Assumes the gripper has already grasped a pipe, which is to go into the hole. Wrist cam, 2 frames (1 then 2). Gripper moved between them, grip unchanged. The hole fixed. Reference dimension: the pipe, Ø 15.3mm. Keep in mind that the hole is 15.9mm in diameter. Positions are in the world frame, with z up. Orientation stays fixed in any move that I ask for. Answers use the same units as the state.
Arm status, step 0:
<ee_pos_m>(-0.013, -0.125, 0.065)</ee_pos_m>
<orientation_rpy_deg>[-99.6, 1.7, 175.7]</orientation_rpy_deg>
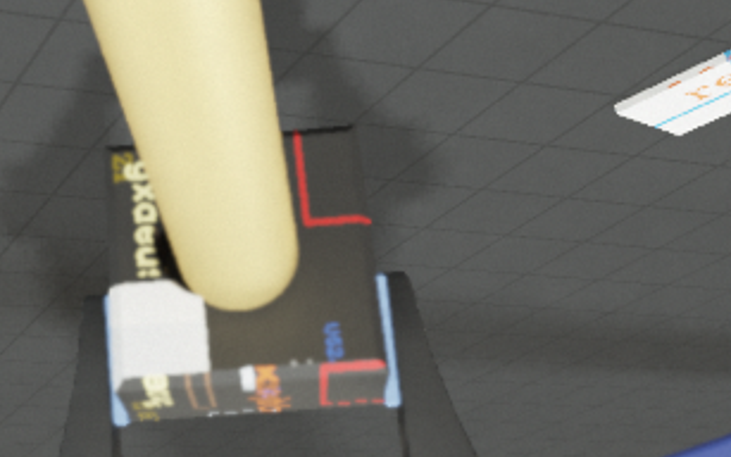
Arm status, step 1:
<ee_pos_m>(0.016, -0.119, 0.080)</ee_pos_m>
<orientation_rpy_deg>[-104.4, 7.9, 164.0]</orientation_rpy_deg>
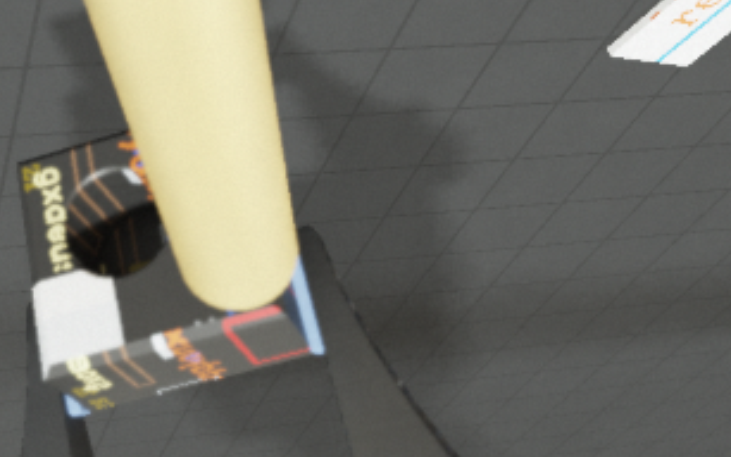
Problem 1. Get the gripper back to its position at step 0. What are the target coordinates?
(-0.013, -0.125, 0.065)
